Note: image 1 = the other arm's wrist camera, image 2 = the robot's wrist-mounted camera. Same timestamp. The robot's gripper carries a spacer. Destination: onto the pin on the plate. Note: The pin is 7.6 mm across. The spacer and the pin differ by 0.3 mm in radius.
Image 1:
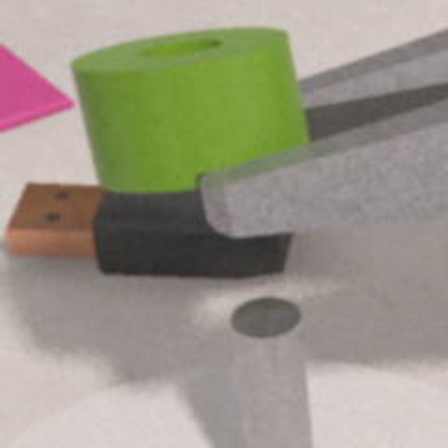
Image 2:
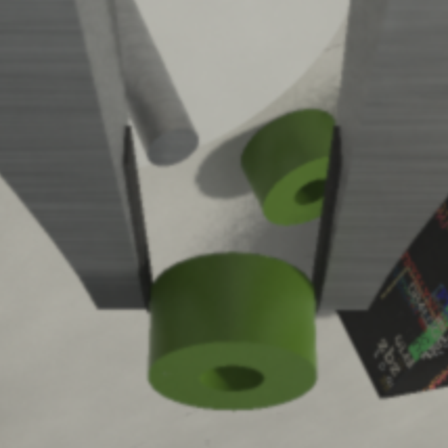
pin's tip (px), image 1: (265, 317)
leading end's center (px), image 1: (206, 165)
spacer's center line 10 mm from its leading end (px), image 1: (185, 71)
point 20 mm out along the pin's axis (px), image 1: (249, 169)
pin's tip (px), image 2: (173, 147)
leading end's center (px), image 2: (232, 292)
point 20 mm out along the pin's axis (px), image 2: (226, 265)
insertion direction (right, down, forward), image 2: [-0.37, -0.83, 0.41]
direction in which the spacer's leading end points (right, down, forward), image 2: [0.00, -0.90, 0.43]
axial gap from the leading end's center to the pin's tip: 21.6 mm
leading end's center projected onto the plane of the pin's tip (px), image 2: (175, 166)
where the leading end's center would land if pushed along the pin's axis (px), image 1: (226, 327)

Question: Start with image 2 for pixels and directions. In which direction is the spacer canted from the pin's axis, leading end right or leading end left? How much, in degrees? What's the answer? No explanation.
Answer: right, 21 deg

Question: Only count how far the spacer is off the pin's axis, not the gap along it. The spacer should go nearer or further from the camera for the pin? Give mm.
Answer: Nearer, 4.3 mm.

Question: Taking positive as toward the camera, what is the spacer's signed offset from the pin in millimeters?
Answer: -4.3 mm

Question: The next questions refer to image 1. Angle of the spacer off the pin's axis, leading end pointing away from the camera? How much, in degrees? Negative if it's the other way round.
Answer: -21

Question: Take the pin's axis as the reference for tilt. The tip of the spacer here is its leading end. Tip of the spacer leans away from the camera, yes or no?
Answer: No
